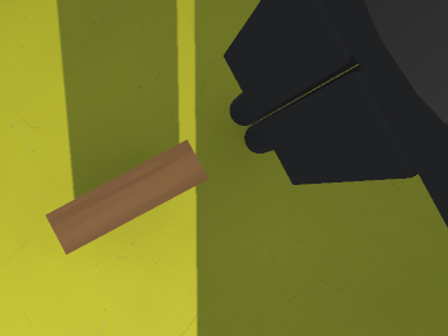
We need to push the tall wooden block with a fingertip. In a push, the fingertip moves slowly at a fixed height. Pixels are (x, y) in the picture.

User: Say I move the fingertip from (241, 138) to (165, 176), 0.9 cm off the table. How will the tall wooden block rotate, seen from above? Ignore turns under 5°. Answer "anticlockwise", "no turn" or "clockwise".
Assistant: no turn
